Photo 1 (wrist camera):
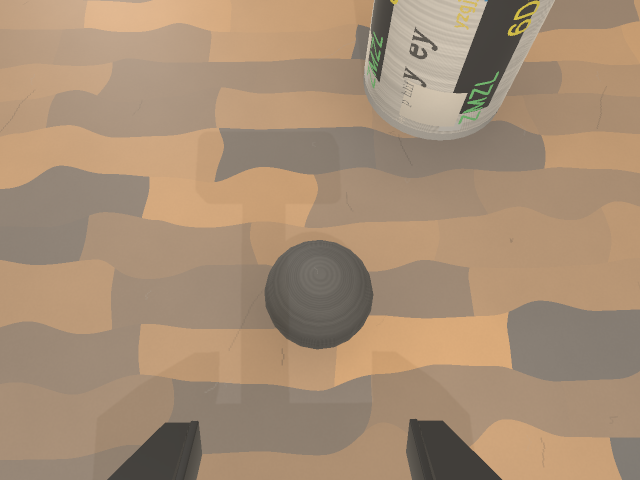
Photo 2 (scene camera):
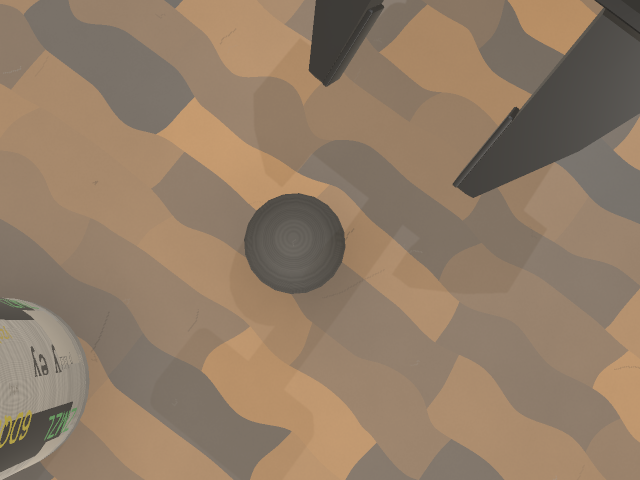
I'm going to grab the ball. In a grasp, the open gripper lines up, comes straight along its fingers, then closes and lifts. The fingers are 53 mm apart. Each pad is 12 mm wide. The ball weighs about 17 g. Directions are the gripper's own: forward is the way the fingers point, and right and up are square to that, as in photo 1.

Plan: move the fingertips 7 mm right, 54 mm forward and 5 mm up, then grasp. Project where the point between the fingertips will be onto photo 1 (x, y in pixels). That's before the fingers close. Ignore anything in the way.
[326, 305]

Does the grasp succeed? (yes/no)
yes
